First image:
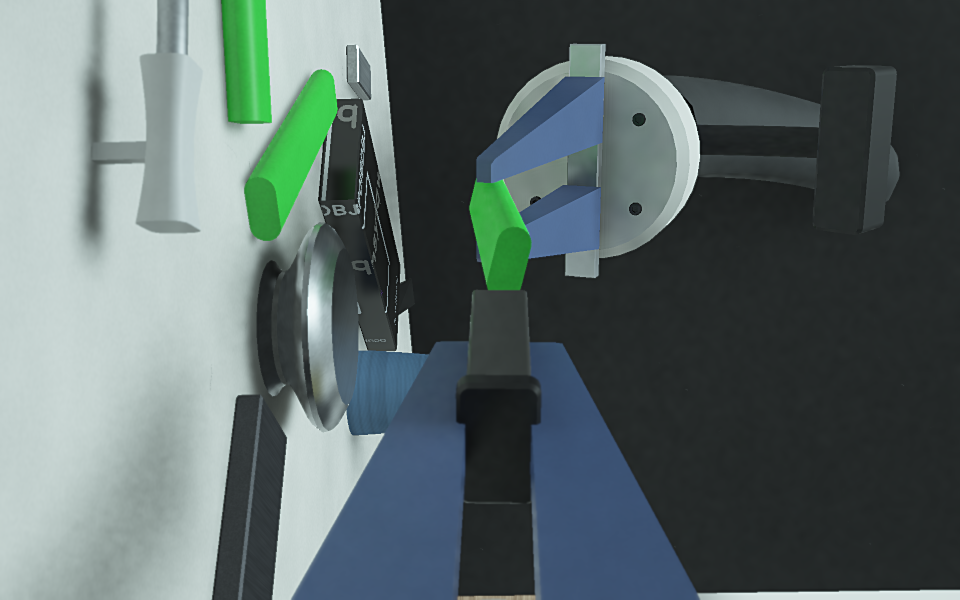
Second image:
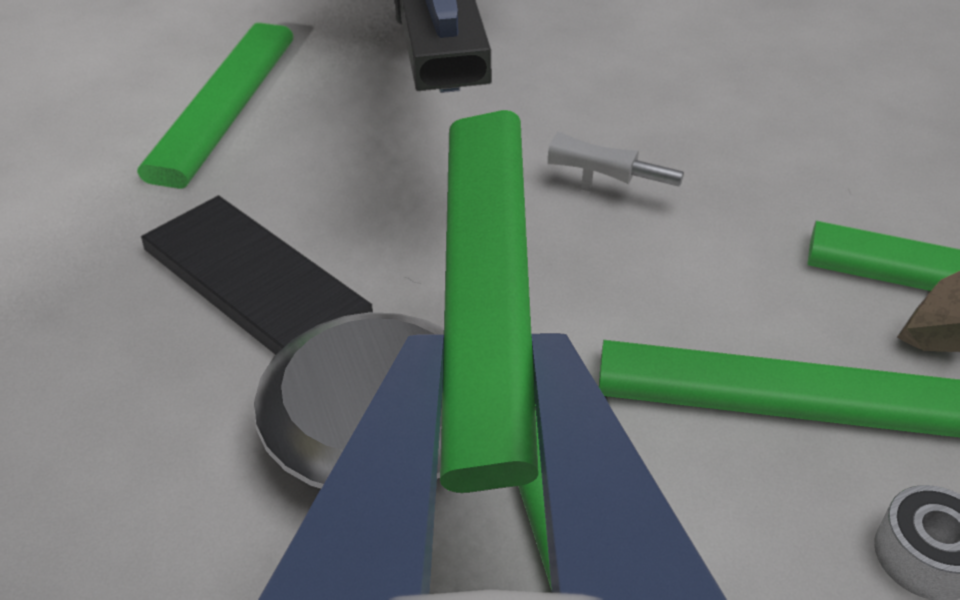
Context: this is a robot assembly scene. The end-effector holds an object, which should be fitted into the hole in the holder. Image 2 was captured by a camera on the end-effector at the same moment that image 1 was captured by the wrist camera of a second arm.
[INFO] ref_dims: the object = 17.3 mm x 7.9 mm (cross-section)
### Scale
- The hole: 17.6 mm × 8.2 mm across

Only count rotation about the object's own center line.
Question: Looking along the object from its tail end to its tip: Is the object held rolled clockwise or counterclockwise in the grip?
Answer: Counterclockwise
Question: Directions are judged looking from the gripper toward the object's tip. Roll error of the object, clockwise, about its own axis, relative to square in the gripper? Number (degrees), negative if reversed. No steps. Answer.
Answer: -14
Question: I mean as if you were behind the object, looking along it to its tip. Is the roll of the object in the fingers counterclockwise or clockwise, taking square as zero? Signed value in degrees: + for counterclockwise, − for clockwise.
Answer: 14
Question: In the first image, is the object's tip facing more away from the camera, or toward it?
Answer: Toward
